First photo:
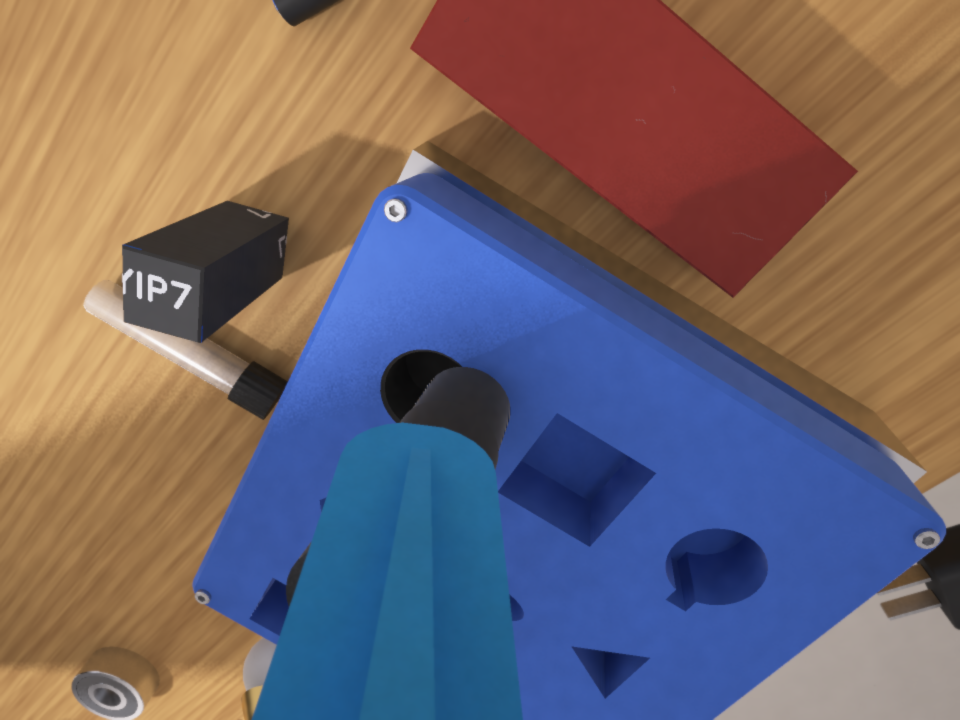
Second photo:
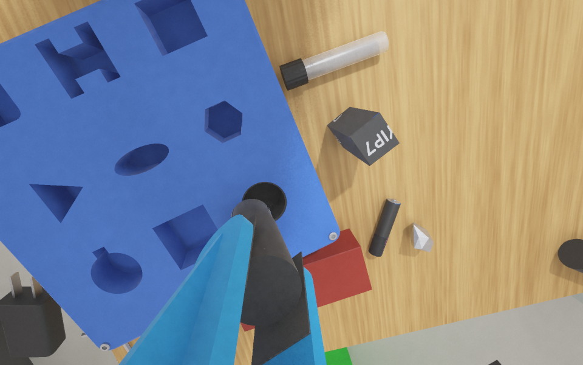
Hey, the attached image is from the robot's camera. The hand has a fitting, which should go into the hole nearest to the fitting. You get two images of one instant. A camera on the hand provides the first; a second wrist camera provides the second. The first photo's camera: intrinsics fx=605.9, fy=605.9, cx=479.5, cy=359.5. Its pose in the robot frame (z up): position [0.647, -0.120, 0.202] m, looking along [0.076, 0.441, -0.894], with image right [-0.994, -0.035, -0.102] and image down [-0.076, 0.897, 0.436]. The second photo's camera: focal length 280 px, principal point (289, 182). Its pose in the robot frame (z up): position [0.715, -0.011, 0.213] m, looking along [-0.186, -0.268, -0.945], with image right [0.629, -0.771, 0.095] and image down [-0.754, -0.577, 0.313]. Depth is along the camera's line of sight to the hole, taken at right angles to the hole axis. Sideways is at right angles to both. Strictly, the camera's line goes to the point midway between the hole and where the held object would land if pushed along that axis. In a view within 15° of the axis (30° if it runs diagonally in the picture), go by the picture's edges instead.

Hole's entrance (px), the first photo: (427, 395)
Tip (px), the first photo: (467, 405)
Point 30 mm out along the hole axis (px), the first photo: (389, 462)
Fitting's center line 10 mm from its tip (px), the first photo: (457, 425)
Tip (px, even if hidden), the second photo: (251, 217)
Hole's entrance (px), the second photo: (264, 203)
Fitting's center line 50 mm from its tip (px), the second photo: (259, 266)
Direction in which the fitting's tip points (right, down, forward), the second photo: [-0.19, -0.24, 0.95]
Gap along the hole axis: 0.5 mm
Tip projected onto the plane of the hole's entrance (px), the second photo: (251, 216)
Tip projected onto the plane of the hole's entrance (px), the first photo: (468, 404)
